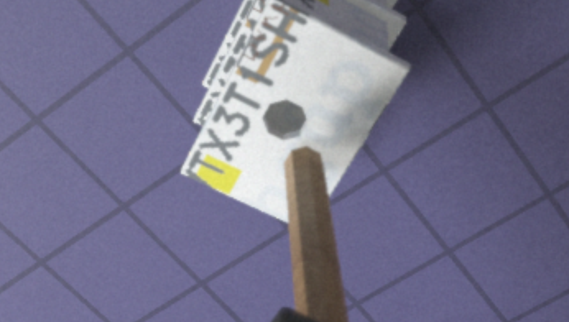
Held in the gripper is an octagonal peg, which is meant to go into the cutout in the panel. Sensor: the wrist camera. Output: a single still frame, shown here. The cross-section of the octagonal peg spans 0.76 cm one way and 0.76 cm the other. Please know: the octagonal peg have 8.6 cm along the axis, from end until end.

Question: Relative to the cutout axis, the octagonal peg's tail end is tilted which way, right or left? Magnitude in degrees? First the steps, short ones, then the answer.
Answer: Tip at (304, 165)
50 mm back along its center line: (318, 285)
If it were straight, that would be at (291, 320)
The difference has a component of 22.8 px right
At about 6.15 px/mm, that's 22.8 / 6.15 = 3.7 mm
Its tail end leans asin(3.7 / 50) = 4° that way, so its tip points left
So: 4° right
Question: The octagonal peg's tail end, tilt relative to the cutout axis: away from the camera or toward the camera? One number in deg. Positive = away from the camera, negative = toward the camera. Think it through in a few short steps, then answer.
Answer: Tip at (304, 165)
50 mm back along its center line: (318, 285)
If it were straight, that would be at (291, 320)
The difference has a component of 34.9 px toward the camera
At about 4.87 px/mm, that's 34.9 / 4.87 = 7.2 mm
Its tail end leans asin(7.2 / 50) = 8° that way, so its tip points away from the camera
So: -8
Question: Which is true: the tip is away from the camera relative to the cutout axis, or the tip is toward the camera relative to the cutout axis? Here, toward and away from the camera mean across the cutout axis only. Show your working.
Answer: Tip at (304, 165), cutout at (285, 120)
Gap along the axis ≈ 5.3 mm
Pushed straight in, it lands at (305, 151)
Its miss has a component of 29.2 px away from the camera
Scale that way ≈ 4.42 px/mm
Offset = 29.2 / 4.42 = 6.6 mm
So: away
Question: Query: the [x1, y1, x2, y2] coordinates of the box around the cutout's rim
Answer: [262, 99, 307, 139]
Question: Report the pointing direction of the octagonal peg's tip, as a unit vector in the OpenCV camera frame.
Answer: [-0.09, -0.54, 0.84]
